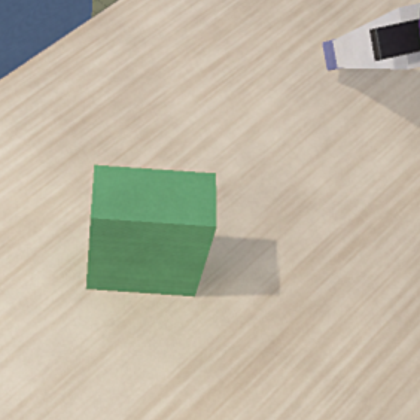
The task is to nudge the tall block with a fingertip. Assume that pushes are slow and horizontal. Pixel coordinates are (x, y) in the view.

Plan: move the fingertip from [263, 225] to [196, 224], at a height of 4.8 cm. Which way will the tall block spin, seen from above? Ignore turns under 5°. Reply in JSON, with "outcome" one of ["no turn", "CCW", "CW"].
{"outcome": "no turn"}
